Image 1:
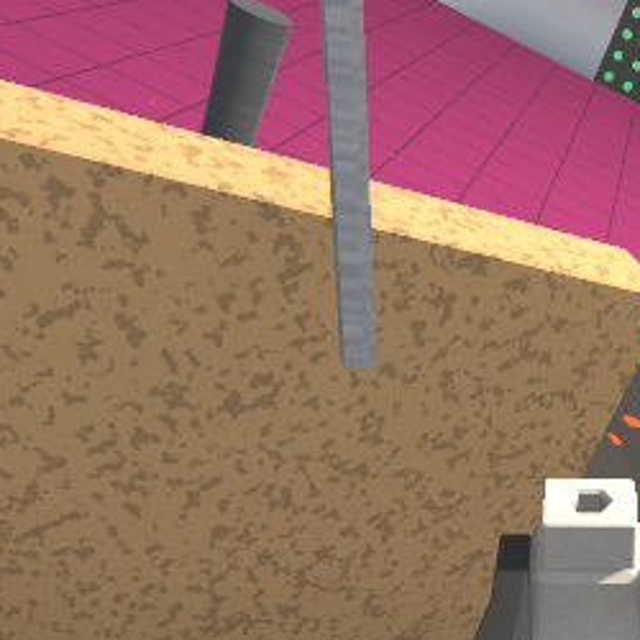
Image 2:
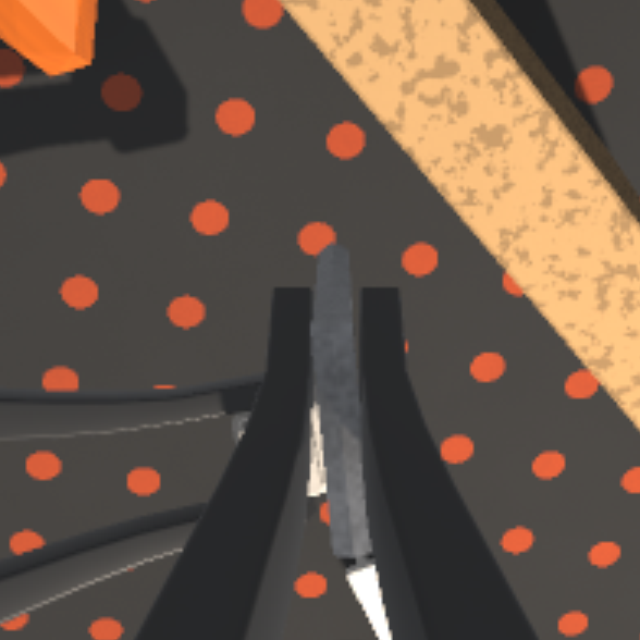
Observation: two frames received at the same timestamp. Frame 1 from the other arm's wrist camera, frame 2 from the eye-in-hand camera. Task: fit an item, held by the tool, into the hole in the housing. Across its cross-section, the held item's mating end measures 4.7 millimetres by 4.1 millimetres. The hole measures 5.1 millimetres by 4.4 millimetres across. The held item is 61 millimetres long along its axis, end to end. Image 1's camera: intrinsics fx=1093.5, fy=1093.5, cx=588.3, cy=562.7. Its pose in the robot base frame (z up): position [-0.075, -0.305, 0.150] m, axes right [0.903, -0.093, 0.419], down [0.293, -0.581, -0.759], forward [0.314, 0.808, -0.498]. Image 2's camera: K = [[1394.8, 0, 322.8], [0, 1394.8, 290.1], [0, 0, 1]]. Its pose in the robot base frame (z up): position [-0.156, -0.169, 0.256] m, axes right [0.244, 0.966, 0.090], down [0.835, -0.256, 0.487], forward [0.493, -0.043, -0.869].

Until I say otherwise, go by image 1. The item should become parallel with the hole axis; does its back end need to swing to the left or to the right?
left
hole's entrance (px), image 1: [588, 500]
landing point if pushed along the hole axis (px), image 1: [369, 446]
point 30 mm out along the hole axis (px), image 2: [265, 513]
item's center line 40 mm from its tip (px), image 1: [341, 18]
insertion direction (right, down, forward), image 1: [0.00, 0.81, 0.59]
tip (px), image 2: [334, 258]
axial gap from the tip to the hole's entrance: 12.1 mm
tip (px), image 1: [358, 363]
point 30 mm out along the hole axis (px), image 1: [588, 266]
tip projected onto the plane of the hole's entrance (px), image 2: [335, 252]
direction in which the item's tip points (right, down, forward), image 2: [0.01, -0.17, 0.99]
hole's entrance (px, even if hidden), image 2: [279, 462]
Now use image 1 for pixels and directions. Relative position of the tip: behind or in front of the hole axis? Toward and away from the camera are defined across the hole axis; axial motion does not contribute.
behind
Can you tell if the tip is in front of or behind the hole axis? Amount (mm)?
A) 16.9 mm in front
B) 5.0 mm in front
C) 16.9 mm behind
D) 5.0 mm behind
C
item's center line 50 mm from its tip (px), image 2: [333, 328]
